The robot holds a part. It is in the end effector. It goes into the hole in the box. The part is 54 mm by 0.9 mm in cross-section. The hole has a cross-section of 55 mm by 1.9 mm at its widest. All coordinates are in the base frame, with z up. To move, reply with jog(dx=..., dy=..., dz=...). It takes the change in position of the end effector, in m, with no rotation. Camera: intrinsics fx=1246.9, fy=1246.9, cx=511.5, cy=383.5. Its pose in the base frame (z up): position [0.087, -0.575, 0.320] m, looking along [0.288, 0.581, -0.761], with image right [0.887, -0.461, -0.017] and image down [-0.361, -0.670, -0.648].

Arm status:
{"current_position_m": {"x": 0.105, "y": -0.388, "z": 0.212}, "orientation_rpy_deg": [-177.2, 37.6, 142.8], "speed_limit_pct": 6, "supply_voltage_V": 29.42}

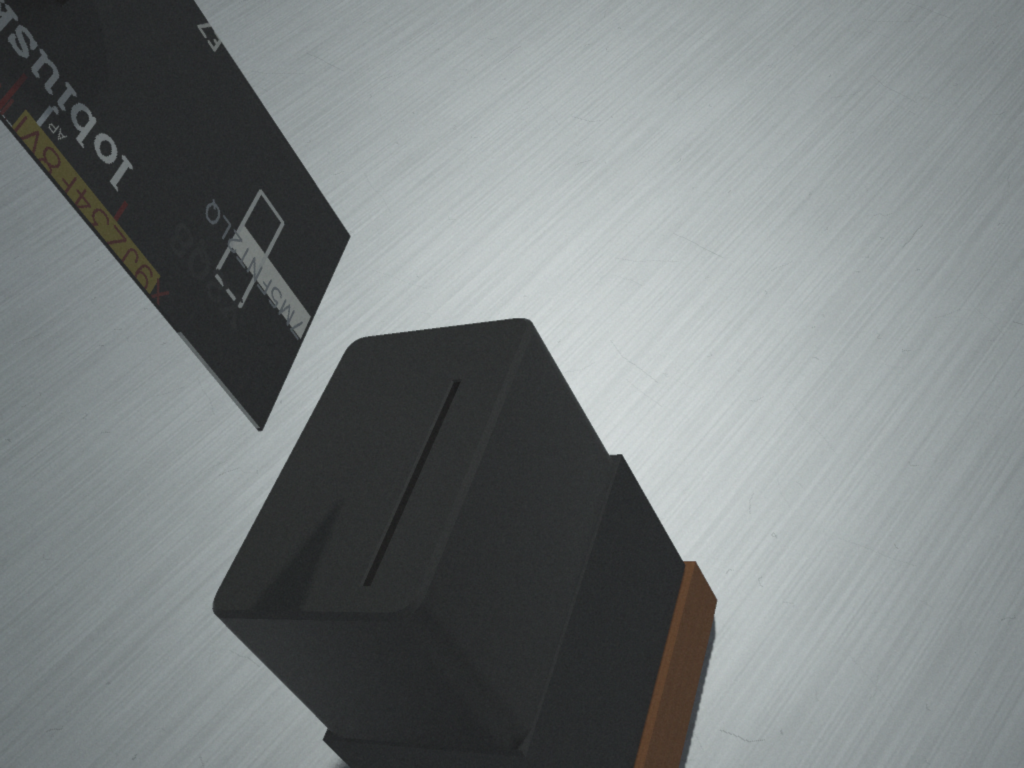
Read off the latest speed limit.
6%

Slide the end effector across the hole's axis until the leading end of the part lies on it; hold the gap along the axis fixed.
jog(dx=-0.001, dy=-0.003, dz=0.001)
